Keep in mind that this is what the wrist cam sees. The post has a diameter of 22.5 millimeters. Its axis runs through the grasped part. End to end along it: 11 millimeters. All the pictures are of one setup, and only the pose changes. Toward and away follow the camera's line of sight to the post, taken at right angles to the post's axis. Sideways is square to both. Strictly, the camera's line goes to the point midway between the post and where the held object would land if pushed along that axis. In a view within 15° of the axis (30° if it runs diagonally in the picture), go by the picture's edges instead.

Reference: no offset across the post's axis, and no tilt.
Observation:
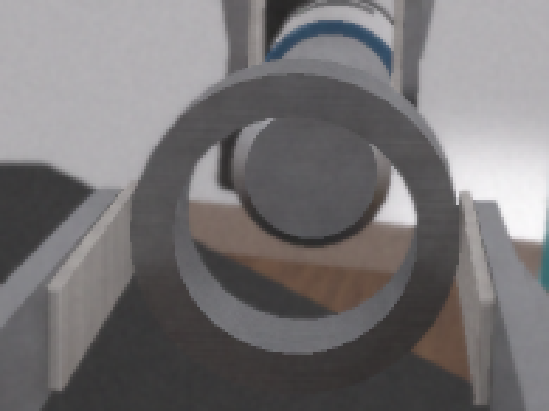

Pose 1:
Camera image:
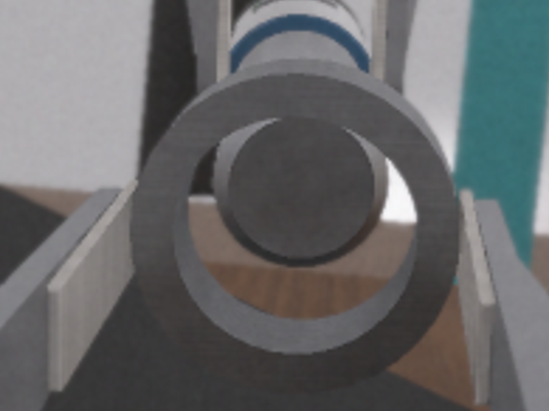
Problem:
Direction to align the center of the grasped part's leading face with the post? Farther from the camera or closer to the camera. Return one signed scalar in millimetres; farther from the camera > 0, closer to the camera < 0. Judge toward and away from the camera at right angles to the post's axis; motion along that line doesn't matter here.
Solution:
-2.5
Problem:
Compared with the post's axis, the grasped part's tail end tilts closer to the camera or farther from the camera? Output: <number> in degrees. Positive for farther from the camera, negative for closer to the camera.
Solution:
-1
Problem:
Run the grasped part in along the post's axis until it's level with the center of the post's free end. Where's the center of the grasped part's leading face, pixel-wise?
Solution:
(301, 206)
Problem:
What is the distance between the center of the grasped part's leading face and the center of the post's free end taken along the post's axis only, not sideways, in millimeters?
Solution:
1.7

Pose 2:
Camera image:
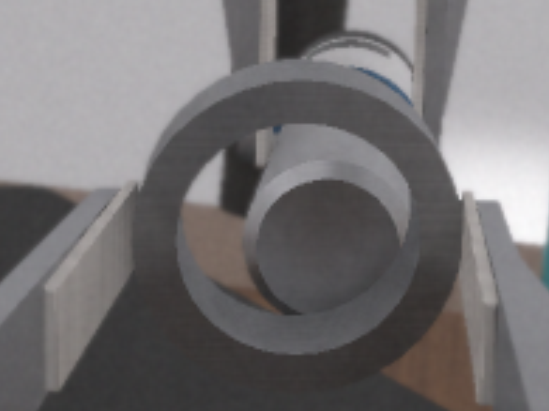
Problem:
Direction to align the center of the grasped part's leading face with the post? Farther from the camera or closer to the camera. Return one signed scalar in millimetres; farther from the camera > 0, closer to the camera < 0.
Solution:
5.5
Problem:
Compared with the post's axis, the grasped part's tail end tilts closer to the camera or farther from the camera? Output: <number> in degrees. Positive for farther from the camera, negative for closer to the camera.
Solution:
3
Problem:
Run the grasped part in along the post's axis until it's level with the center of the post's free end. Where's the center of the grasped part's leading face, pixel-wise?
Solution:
(299, 200)
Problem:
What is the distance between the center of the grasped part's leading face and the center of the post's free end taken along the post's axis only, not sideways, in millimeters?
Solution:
3.9

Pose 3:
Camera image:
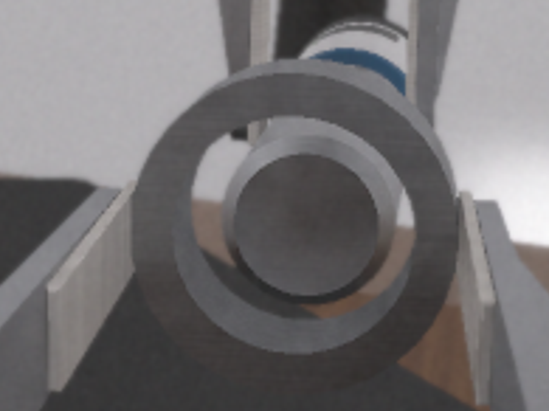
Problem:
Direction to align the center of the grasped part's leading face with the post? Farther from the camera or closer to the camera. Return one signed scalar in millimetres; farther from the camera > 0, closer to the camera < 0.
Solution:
2.2
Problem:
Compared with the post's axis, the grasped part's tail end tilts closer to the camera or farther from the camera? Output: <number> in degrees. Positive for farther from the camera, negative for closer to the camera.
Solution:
0
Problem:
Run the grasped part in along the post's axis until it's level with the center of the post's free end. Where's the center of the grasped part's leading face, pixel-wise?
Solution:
(305, 206)
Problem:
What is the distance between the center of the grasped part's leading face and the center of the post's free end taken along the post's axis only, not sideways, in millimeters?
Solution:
1.7

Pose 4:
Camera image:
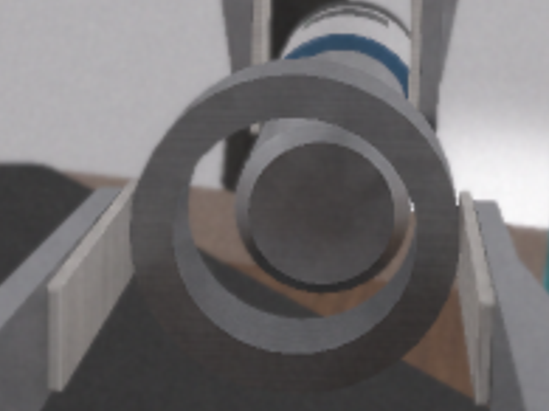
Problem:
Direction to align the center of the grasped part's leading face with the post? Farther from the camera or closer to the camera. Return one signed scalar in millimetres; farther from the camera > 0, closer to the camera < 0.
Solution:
0.3
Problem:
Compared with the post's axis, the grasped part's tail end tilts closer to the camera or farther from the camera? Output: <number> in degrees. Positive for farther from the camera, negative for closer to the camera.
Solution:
0
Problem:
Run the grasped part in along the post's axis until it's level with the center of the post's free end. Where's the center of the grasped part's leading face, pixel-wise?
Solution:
(302, 207)
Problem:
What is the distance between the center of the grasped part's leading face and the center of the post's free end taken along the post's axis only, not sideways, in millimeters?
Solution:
1.2

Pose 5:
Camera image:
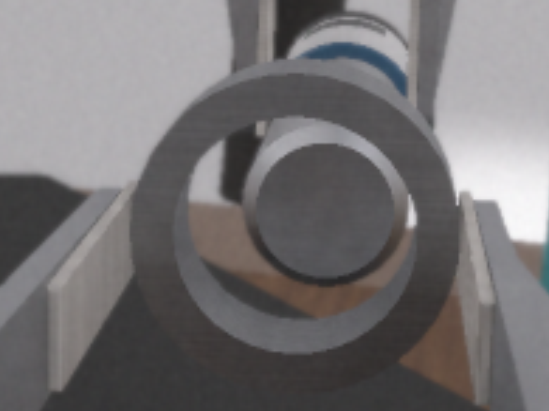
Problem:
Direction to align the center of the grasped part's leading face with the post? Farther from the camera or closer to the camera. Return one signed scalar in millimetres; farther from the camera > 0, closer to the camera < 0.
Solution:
2.4
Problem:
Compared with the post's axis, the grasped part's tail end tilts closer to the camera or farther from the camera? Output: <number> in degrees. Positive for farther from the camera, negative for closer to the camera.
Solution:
0
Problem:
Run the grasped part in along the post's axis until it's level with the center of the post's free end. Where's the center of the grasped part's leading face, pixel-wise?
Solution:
(307, 188)
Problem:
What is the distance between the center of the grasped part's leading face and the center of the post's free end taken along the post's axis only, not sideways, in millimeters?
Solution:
10.2

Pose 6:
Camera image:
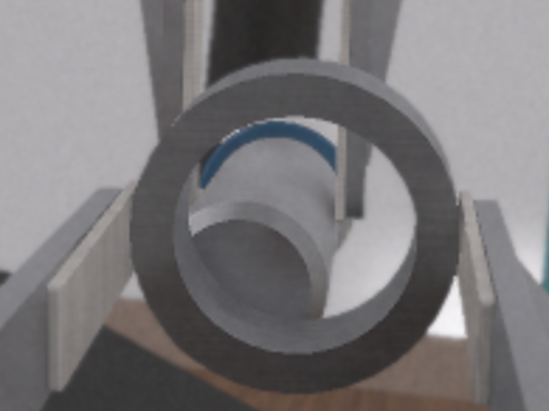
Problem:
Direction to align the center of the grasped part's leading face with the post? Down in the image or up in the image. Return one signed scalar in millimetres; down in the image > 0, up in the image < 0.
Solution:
10.7
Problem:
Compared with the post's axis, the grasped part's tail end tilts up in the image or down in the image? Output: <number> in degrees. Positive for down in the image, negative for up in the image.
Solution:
4
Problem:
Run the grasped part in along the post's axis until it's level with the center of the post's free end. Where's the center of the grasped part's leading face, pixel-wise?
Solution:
(302, 207)
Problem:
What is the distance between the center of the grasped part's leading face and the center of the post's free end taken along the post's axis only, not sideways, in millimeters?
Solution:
1.6

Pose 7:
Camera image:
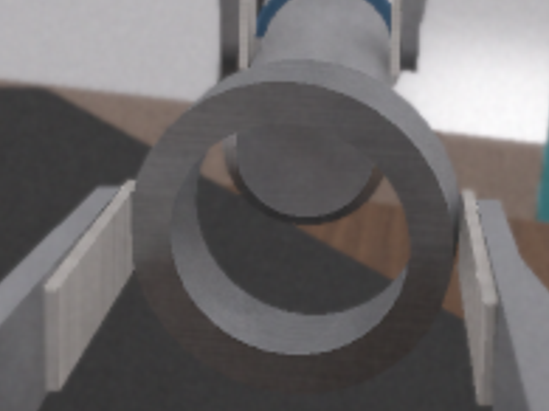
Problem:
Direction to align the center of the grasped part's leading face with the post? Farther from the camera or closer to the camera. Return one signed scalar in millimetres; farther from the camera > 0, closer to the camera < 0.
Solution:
-3.7
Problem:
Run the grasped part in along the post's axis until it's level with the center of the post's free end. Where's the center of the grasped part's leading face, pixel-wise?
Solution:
(312, 180)
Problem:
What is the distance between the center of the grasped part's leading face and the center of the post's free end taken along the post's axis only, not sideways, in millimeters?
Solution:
10.8
